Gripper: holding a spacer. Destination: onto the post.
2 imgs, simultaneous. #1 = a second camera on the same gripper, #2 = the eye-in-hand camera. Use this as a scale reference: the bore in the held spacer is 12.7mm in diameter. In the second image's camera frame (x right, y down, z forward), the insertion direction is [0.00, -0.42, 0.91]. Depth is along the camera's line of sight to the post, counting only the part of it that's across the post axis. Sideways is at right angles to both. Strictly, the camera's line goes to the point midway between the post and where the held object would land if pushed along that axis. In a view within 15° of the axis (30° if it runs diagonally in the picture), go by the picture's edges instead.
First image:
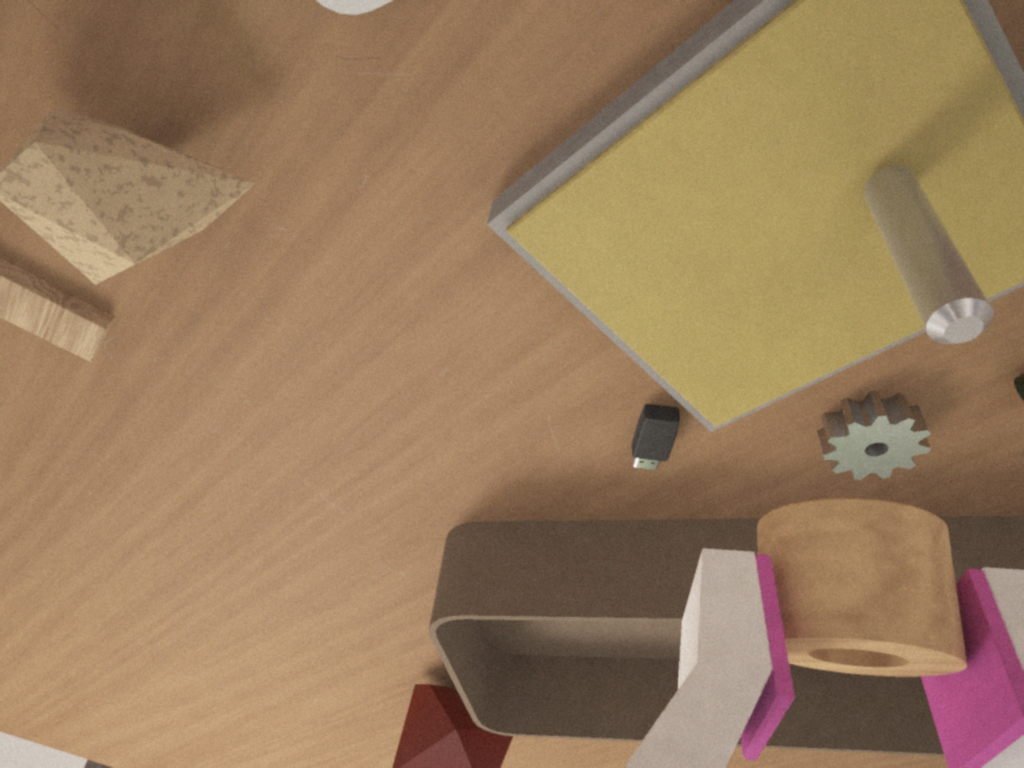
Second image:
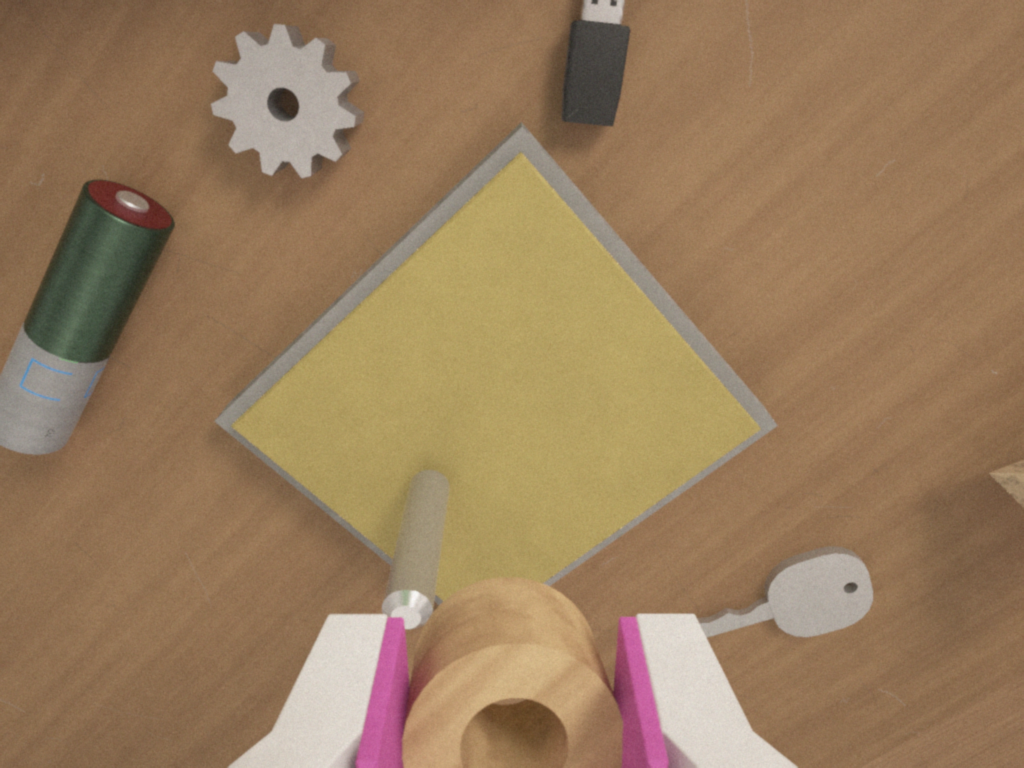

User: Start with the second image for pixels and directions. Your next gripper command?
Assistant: Swing the spacer's back end 17 degrees further from the camera, pivoting on its leading end. Shift the spacer 16.7 mm to the left and 19.0 mm further from the camera. Then push it straight on.
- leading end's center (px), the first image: (848,528)
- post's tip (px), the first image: (963,329)
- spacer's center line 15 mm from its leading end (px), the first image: (855,630)
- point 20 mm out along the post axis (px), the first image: (1012,423)
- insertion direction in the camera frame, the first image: [0.10, -0.70, 0.70]
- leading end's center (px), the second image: (505,663)
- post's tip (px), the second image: (405,617)
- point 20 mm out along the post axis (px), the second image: (389,706)
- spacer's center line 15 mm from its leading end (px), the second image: (512,728)
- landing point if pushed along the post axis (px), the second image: (506,543)
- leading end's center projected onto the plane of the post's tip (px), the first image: (813,398)
